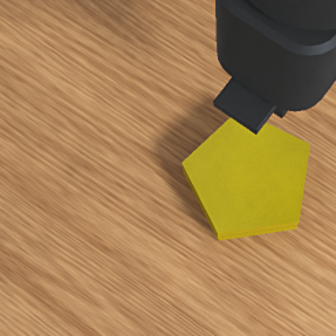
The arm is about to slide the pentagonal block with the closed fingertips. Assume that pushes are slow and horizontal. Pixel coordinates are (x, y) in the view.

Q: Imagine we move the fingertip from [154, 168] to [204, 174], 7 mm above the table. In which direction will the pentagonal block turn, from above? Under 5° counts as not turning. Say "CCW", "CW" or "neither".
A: neither
